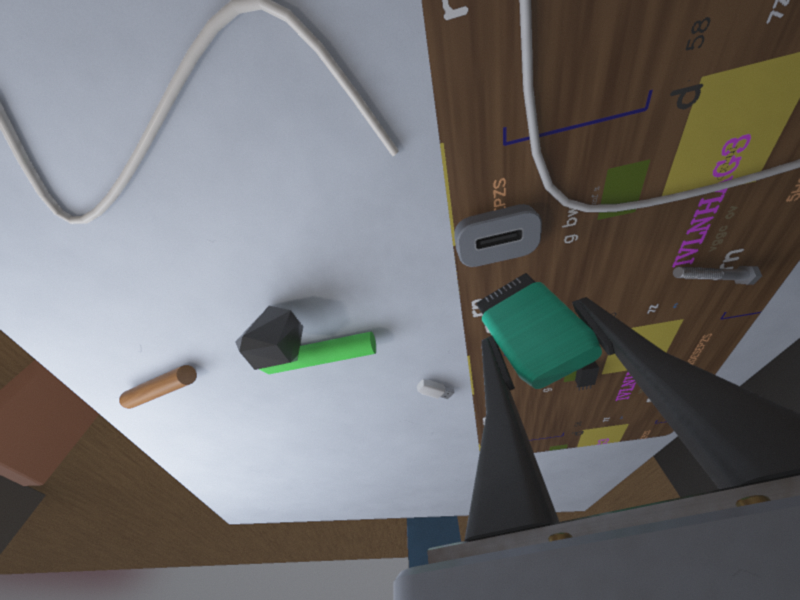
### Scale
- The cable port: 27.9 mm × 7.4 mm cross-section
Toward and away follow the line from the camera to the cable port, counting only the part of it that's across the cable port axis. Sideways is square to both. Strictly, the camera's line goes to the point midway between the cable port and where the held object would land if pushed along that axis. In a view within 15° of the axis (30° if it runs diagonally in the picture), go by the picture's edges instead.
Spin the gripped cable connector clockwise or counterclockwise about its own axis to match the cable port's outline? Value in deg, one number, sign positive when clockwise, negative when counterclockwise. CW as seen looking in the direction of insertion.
+18

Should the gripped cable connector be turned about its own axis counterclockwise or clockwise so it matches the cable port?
Clockwise

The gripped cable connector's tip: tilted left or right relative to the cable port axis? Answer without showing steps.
Left

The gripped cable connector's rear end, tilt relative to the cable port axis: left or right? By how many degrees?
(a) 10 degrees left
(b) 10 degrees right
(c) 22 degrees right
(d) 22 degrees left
b

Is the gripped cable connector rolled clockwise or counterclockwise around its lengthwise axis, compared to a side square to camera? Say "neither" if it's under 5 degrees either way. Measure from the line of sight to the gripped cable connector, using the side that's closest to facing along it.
Clockwise

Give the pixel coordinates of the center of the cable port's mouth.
(498, 239)

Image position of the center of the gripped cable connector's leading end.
(502, 291)

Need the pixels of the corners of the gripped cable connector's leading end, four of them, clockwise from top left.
(475, 302), (526, 271), (530, 281), (480, 311)

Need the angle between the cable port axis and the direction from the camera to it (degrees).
34 degrees

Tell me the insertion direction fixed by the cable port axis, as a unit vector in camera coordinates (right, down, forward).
[-0.03, -0.64, 0.77]

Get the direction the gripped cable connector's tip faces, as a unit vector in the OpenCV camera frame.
[-0.21, -0.59, 0.78]

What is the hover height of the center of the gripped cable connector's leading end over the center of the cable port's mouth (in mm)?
50.7 mm

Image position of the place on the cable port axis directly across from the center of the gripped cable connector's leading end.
(529, 290)

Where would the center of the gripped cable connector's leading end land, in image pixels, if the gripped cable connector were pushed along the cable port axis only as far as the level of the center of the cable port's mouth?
(477, 240)

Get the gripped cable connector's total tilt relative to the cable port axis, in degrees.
10 degrees
